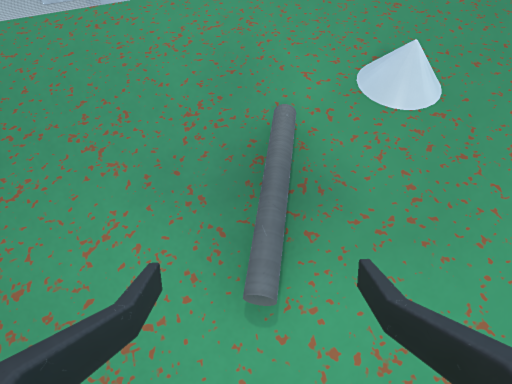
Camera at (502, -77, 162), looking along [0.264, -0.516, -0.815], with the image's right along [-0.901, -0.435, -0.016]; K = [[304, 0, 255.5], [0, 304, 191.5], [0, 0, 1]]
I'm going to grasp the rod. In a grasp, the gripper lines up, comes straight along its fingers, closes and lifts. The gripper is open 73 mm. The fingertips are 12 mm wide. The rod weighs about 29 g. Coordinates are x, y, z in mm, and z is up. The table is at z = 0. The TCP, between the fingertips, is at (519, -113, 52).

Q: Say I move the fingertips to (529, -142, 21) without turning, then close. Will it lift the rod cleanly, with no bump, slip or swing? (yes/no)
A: no

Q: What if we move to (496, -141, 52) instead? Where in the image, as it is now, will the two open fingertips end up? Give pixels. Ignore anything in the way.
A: (251, 241) and (435, 238)

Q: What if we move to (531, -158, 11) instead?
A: (210, 224) and (340, 222)

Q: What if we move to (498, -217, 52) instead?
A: (312, 121) and (450, 118)

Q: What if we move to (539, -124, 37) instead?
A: (147, 250) and (311, 247)

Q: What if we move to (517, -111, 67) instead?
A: (151, 269) and (377, 265)
